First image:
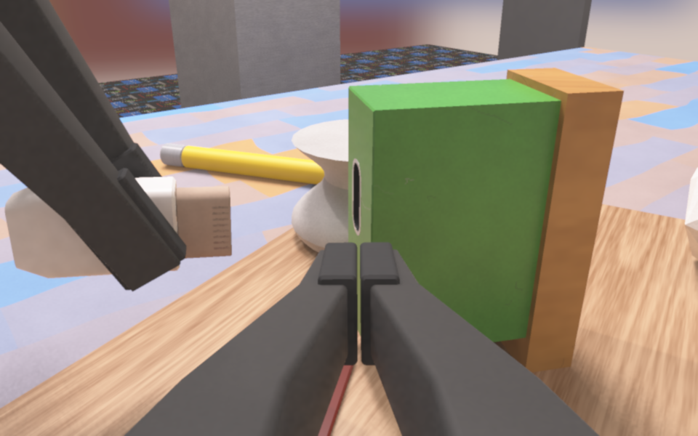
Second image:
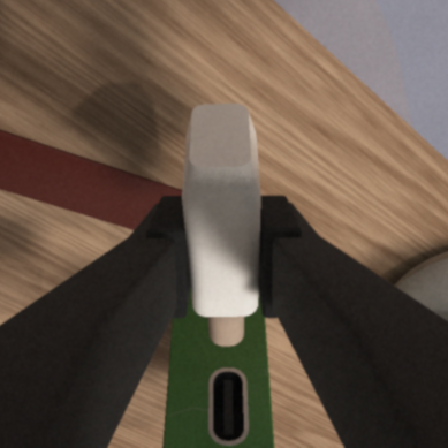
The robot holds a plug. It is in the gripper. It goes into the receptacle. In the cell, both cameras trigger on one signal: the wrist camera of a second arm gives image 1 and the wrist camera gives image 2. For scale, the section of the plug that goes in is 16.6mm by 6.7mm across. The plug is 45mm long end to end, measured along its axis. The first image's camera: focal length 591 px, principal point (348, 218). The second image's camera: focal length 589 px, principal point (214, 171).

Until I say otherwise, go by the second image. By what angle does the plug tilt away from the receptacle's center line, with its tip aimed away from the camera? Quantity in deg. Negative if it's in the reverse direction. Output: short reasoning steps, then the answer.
If it were straight, the plug would be seen about 38° from end-on
It's seen about 35° from end-on
Its tail end leans 38 - 35 = 3° closer to the camera, so its tip points farther from the camera
Answer: 3
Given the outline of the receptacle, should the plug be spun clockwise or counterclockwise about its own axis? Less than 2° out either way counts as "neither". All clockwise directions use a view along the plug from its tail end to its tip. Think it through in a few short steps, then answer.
Across its tip, its midline runs from (209, 310) to (243, 309)
Matched to the receptacle, that would run from (209, 310) to (243, 309)
So it's rolled about 0°
Answer: neither
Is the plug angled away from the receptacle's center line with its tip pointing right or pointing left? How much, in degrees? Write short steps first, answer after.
Tip at (226, 309)
30 mm back along its center line: (222, 202)
If it were straight, that would be at (224, 196)
The difference has a component of 2.4 px left
At about 6.03 px/mm, that's 2.4 / 6.03 = 0.4 mm
Its tail end leans asin(0.4 / 30) = 1° that way, so its tip points right
Answer: right, 1°
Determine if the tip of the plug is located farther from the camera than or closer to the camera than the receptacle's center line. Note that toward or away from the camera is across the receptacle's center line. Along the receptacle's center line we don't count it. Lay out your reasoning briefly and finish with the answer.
The second image: tip at (226, 309), receptacle at (228, 404)
The first image: tip at (230, 221), receptacle at (356, 197)
Let g be the gap along the axis, d the offset away from the second image's camera, and s the offset to the right in the second image
s ≈ -0.2 mm
In the second image it looks 17.5 mm out along the axis: 0.49 g + 0.87 d = 17.5
In the first image it looks 29.1 mm out along the axis: 0.98 g + 0.08 d + 0.19 s = 29.1
Solving: g = 29.4 mm, d = 3.5 mm
Answer: farther
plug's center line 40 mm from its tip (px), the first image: (39, 229)
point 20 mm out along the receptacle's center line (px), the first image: (271, 204)
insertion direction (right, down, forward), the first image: [0.98, -0.09, 0.20]
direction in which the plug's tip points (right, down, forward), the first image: [0.97, -0.04, 0.23]
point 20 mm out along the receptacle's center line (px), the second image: (227, 352)
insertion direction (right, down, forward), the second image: [0.02, 0.78, 0.63]
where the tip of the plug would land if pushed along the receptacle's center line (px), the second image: (227, 390)
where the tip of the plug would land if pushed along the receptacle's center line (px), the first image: (356, 210)
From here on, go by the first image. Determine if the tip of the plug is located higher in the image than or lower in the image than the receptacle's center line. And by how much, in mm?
lower, 3.1 mm
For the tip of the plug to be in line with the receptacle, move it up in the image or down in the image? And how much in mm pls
up, 3.1 mm
